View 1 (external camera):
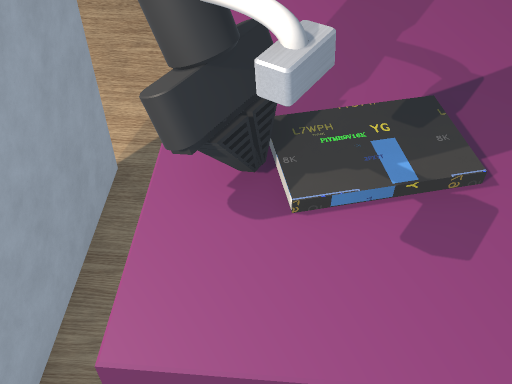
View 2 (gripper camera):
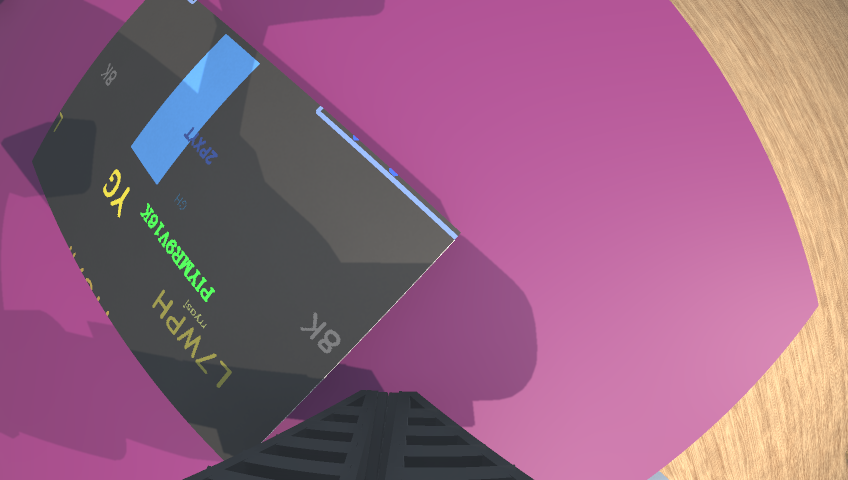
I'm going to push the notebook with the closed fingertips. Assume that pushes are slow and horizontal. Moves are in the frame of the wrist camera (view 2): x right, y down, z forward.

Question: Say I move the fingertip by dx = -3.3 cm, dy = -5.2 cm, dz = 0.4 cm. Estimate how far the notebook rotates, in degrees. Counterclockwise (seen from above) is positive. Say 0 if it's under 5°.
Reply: 12

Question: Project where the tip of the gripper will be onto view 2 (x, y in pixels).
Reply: [264, 201]

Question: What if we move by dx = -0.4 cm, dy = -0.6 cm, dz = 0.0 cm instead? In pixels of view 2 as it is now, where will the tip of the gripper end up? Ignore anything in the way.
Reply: [373, 389]

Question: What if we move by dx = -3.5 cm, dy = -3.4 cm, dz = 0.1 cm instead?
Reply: [252, 273]

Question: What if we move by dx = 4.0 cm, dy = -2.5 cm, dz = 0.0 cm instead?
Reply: [555, 313]
